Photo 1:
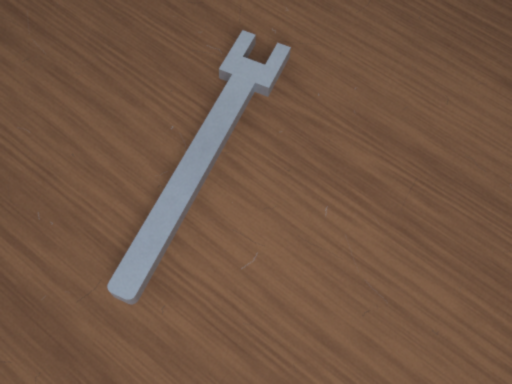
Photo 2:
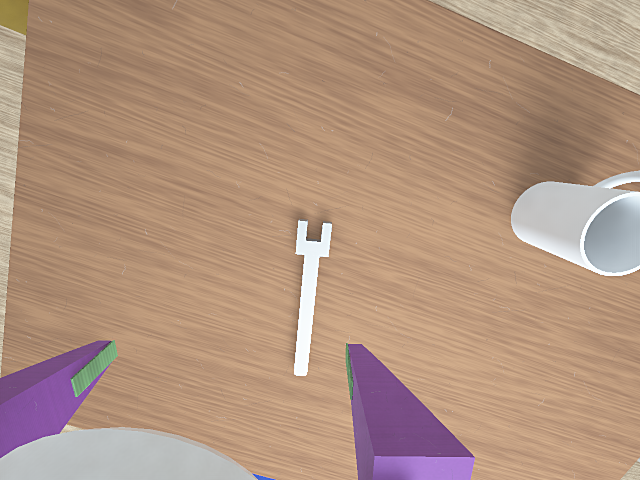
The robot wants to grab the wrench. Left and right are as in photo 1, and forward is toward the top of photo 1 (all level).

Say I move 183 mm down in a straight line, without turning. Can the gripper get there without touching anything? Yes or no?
Yes
